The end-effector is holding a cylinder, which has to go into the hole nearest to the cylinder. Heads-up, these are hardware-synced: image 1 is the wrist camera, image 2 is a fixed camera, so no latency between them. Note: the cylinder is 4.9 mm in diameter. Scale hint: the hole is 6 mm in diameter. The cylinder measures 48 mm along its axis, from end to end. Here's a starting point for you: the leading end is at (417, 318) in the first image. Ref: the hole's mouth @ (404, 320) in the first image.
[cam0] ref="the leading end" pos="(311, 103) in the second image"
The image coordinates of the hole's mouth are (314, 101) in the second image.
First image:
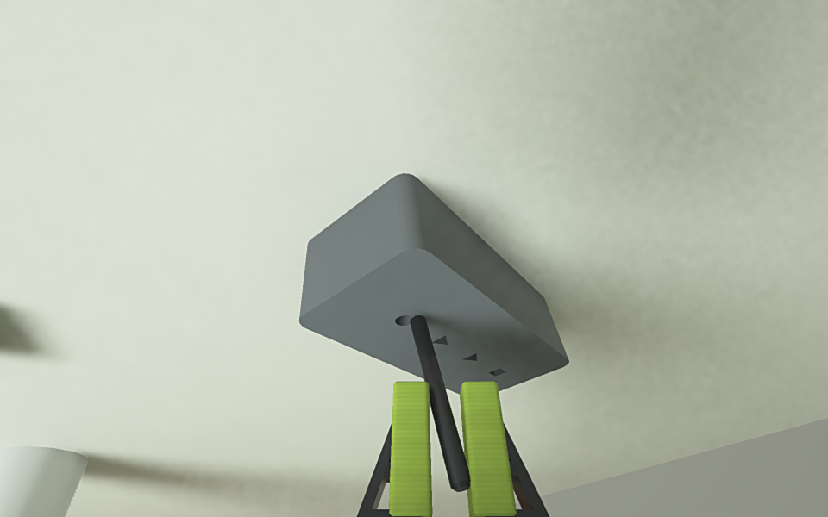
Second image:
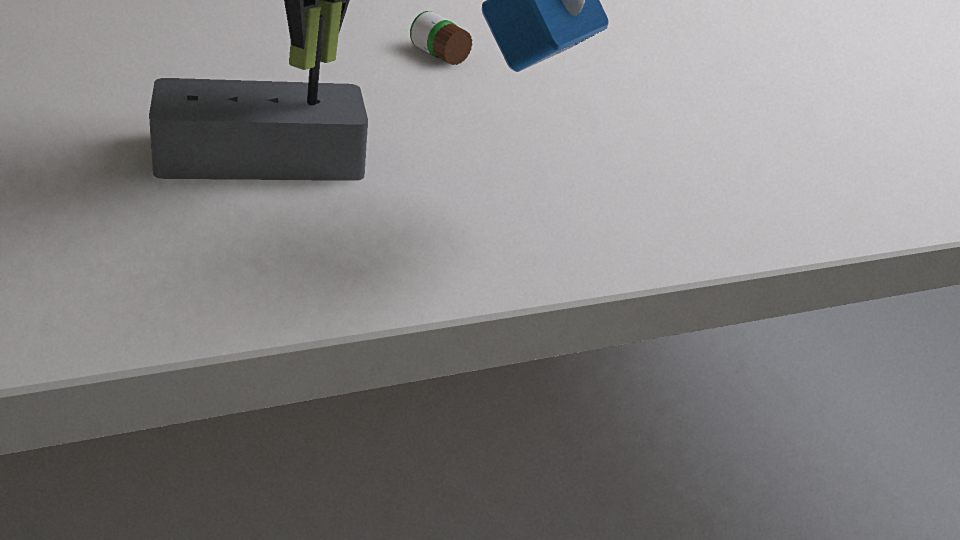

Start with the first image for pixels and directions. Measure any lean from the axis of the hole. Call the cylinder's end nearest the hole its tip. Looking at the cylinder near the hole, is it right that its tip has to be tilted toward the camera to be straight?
Yes

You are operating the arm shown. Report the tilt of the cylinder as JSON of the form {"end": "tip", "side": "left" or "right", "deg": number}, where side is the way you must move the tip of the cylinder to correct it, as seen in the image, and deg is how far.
{"end": "tip", "side": "right", "deg": 6}

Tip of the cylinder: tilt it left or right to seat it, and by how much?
Right by 6°

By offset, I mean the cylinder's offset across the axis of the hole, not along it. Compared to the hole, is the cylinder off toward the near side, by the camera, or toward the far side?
Toward the near side, 1.0 mm.

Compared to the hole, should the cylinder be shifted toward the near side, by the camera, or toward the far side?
Toward the far side, 1.0 mm.

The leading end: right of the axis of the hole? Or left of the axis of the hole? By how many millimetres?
Right, 4.0 mm

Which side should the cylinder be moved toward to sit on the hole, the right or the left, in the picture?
left
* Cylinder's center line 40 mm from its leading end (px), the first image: (452, 450)
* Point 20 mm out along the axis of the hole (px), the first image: (410, 382)
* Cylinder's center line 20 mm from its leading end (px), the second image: (314, 68)
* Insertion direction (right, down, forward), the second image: [-0.12, 0.83, 0.55]
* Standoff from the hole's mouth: 0.4 mm
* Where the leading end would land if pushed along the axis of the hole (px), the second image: (311, 104)
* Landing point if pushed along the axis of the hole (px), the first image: (417, 317)
